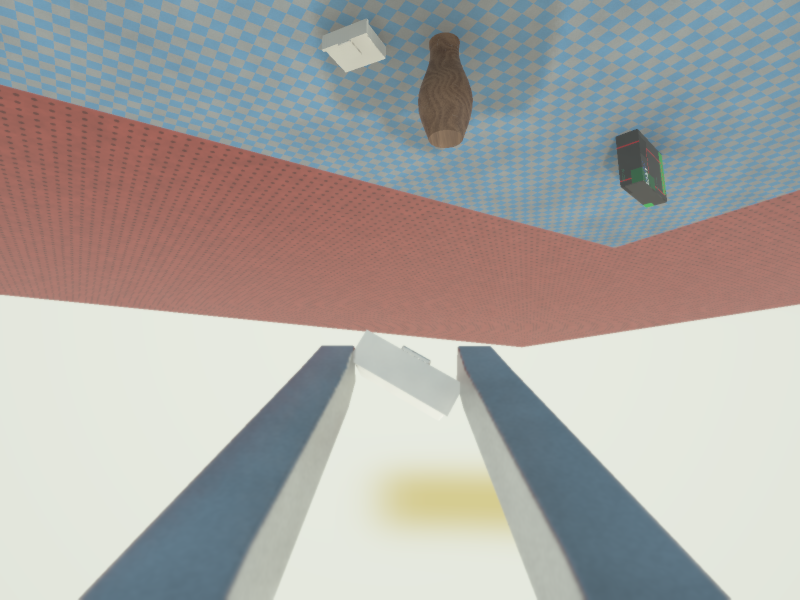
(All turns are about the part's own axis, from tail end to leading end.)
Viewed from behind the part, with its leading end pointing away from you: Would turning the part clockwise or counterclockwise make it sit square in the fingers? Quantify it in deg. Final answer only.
Counterclockwise, 30°
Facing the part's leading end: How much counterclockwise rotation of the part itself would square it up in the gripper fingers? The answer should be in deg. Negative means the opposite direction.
-30
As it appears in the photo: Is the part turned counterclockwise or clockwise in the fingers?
Clockwise
